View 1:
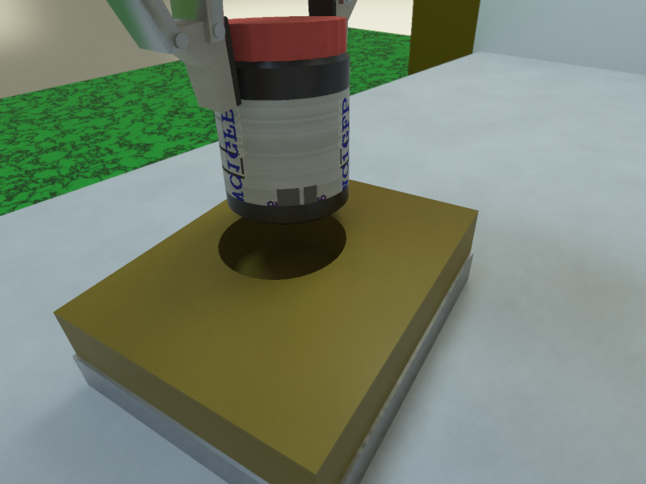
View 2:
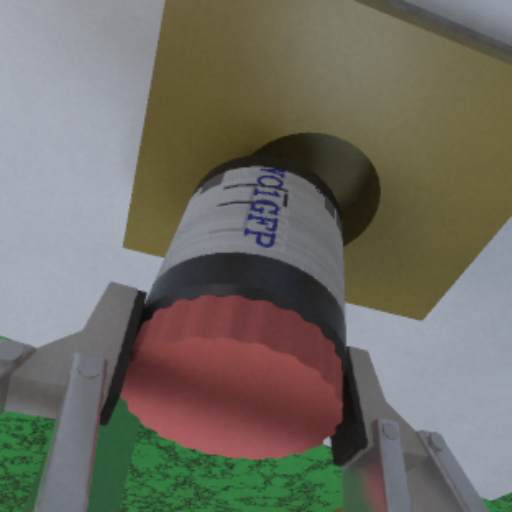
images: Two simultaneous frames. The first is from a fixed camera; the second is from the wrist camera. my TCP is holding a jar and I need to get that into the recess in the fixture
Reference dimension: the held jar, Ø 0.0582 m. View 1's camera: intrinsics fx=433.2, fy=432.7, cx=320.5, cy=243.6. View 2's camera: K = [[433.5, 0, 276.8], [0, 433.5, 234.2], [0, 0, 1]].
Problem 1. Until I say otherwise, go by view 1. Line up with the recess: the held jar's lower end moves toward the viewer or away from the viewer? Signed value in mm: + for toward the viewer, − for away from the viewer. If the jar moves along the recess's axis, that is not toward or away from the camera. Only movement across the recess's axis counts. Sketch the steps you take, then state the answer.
View 1: leading end at (288, 199), recess at (282, 238)
View 2: leading end at (265, 220), recess at (306, 201)
Let g be the gap along the axis, d the offset away from view 1's camera, and s the offset to the right in view 1
s ≈ 4.9 mm
In view 1 it looks 18.6 mm out along the axis: 0.82 g + 0.57 d - 0.01 s = 18.6
In view 2 it looks -16.3 mm across the axis (right is positive): -0.98 d - 0.21 s = -16.3
Solving: g = 11.9 mm, d = 15.6 mm
=> +15.6
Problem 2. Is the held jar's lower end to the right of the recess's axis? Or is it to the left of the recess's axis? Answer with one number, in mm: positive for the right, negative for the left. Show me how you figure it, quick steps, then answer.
Leading end at (288, 199), recess at (282, 238)
Gap along the axis ≈ 12.0 mm
Pushed straight in, it lands at (290, 219)
Its miss has a component of 10.0 px to the right
Scale that way ≈ 2.06 px/mm
Offset = 10.0 / 2.06 = 4.9 mm
=> +4.9
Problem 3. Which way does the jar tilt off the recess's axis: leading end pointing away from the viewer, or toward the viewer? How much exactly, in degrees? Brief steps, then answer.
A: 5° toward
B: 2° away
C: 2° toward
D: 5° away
If it were straight, the jar would be seen about 61° from end-on
It's seen about 66° from end-on
Its back end leans 66 - 61 = 5° away from the viewer, so its leading end points toward the viewer
=> A
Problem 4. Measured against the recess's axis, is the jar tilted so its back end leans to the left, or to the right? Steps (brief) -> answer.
Leading end at (288, 199)
50 mm back along its center line: (281, 92)
If it were straight, that would be at (278, 95)
The difference has a component of 3.6 px to the right
At about 2.37 px/mm, that's 3.6 / 2.37 = 1.5 mm
Its back end leans asin(1.5 / 50) = 2° that way, so its leading end points to the left
=> Right
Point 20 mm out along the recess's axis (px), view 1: (278, 201)
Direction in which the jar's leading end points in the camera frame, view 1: [0.02, 0.87, 0.50]
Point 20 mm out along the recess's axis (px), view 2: (309, 231)
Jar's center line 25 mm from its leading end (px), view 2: (257, 263)
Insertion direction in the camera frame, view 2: [-0.01, -0.62, 0.78]
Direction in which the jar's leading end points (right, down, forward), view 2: [0.09, -0.62, 0.78]
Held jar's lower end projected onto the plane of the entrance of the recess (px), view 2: (265, 202)
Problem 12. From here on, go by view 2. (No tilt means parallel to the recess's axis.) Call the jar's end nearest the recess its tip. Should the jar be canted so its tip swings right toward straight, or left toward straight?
Left
